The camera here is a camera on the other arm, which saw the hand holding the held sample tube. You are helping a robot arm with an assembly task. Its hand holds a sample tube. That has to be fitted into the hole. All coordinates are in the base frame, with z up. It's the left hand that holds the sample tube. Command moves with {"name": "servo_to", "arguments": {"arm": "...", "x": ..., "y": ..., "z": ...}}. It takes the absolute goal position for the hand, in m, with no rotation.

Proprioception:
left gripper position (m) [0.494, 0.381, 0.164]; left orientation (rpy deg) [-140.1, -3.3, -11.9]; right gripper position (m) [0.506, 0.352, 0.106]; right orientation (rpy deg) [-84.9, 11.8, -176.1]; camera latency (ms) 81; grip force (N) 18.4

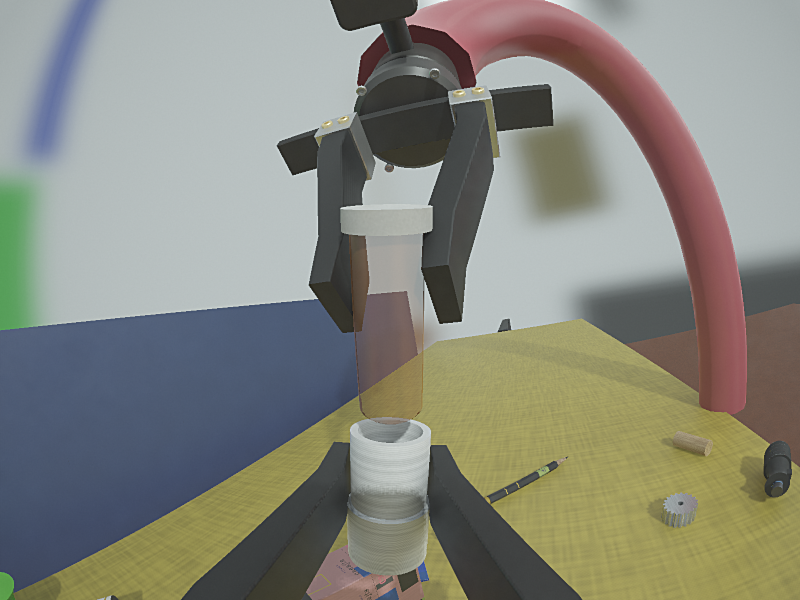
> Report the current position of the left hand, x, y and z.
[0.494, 0.381, 0.164]
